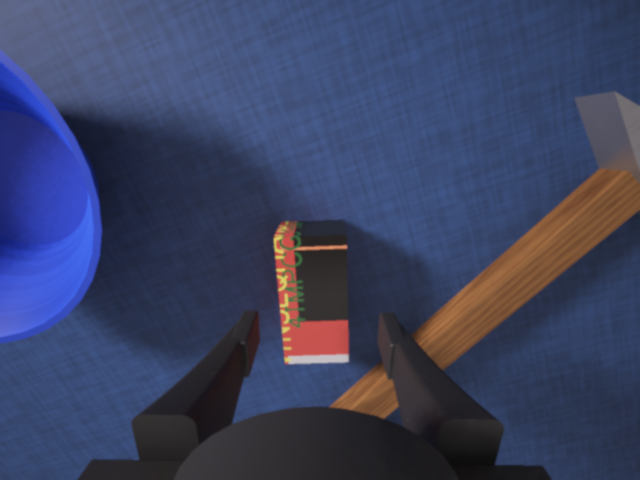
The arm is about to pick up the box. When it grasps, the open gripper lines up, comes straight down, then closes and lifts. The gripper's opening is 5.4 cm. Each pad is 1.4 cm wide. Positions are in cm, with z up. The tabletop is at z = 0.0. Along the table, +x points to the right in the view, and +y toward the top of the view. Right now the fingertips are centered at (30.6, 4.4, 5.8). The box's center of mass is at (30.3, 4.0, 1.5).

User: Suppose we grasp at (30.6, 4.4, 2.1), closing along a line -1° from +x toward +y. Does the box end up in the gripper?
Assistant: Yes.
